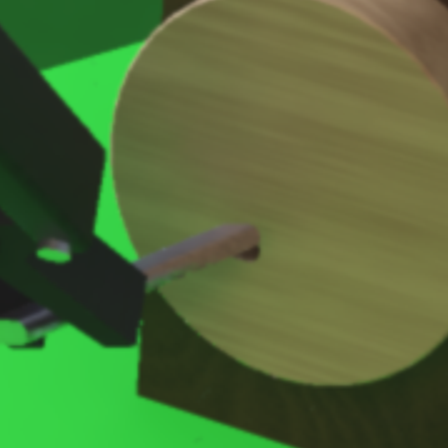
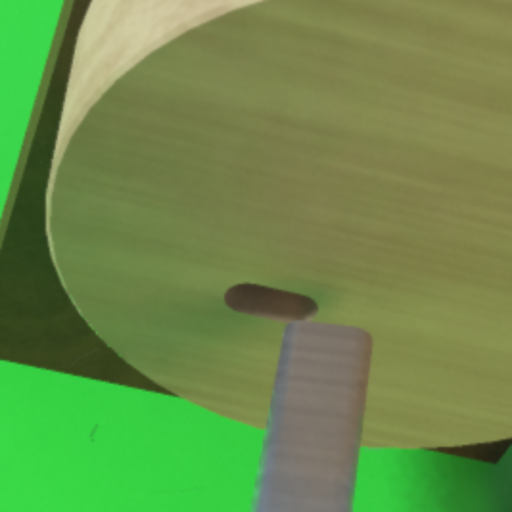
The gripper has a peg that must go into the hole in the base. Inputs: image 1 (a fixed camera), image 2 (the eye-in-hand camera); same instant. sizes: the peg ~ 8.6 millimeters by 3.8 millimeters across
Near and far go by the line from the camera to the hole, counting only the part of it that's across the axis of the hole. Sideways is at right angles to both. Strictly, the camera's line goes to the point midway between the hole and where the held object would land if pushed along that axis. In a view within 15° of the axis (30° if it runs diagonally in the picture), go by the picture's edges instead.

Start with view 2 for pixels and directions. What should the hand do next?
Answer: Swing the peg's back end 7° right and 7° away from the camera, pivoting on its tip. Roll it 18° clockwise, as seen from its back end. Shift the peg 5.7 mm left and 4.3 mm away from the camera. Then guide it straight in.
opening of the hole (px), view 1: (234, 244)
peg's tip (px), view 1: (239, 235)
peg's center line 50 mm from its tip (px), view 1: (47, 315)
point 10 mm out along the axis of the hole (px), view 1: (206, 265)
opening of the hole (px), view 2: (271, 303)
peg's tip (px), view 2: (328, 337)
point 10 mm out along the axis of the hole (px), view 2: (267, 387)
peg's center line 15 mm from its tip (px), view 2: (308, 464)
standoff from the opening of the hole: 7.1 mm
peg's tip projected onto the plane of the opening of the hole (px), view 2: (328, 278)
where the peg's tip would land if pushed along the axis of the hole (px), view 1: (259, 220)
